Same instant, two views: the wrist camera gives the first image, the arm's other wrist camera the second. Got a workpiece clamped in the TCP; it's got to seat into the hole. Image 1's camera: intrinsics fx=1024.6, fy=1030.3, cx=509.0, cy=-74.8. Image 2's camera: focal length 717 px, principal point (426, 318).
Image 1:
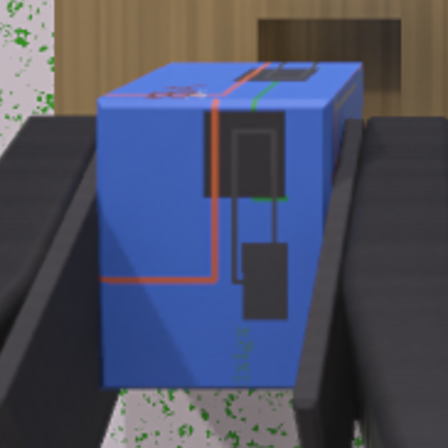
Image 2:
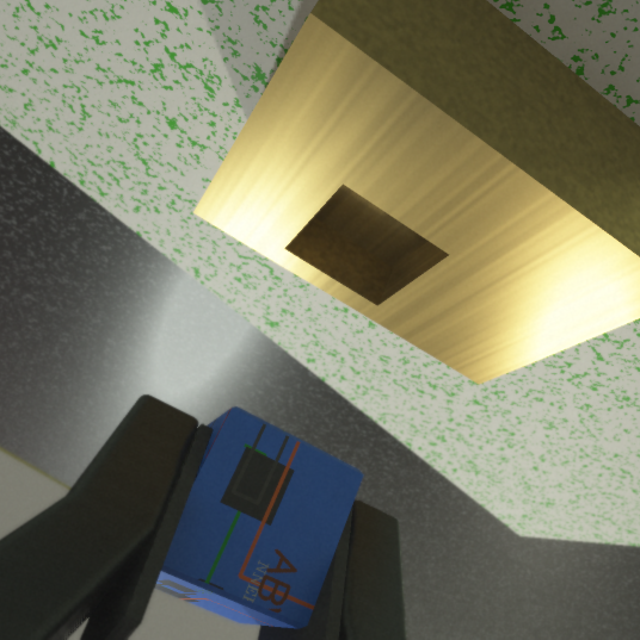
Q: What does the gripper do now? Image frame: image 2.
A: It's lined up and straight, so push it straight in.
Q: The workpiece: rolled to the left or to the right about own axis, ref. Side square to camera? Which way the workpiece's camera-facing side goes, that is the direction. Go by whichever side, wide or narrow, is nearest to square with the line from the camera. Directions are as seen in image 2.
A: right
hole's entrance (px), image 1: (329, 108)
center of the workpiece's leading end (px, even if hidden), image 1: (268, 180)
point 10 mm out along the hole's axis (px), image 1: (317, 122)
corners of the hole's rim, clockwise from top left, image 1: (257, 18), (401, 19), (401, 197), (257, 197)
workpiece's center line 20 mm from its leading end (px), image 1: (218, 240)
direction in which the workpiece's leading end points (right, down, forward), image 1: [-0.01, -0.02, 1.00]
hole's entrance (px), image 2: (362, 251)
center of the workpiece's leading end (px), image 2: (269, 453)
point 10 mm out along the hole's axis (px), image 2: (341, 295)
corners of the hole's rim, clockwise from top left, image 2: (342, 183), (449, 254), (377, 305), (283, 248)
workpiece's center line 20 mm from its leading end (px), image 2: (209, 585)
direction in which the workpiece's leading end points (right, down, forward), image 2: [0.30, -0.81, 0.51]
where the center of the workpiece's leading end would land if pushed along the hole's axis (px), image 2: (361, 251)
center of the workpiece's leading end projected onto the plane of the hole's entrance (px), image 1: (329, 107)
